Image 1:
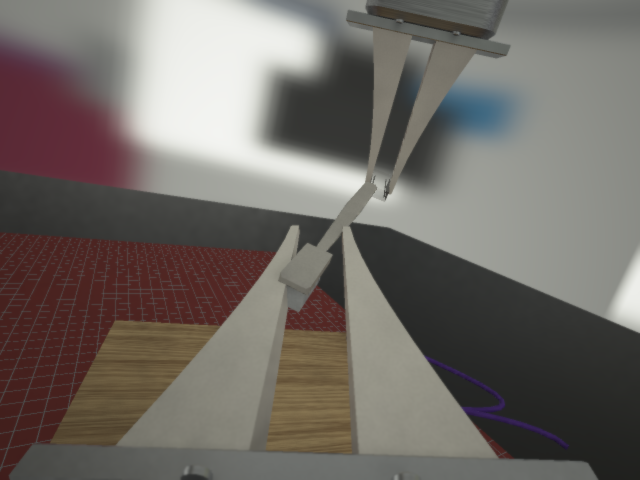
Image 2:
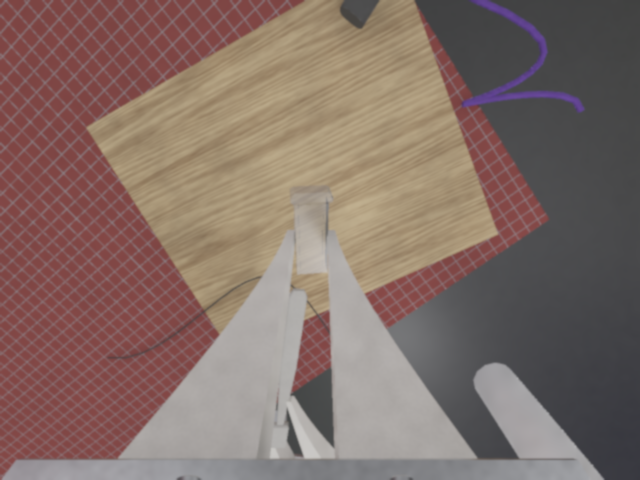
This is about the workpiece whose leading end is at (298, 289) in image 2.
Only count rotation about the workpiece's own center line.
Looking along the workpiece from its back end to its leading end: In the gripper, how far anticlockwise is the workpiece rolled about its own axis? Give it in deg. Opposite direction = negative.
-18.1
